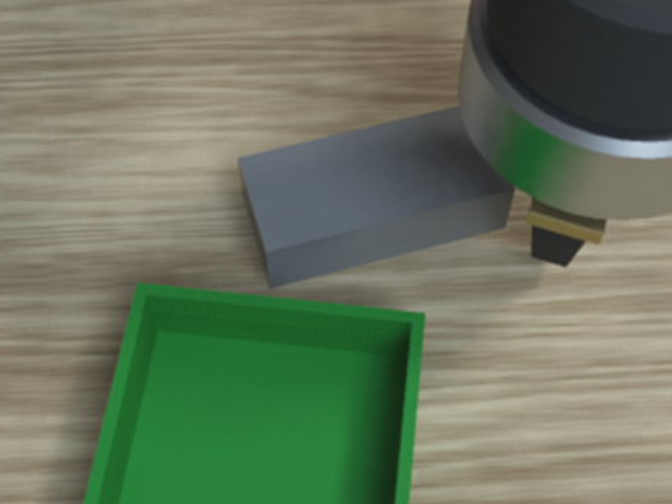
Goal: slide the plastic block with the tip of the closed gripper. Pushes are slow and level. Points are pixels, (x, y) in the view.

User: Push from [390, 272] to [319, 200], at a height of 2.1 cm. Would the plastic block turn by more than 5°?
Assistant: Yes
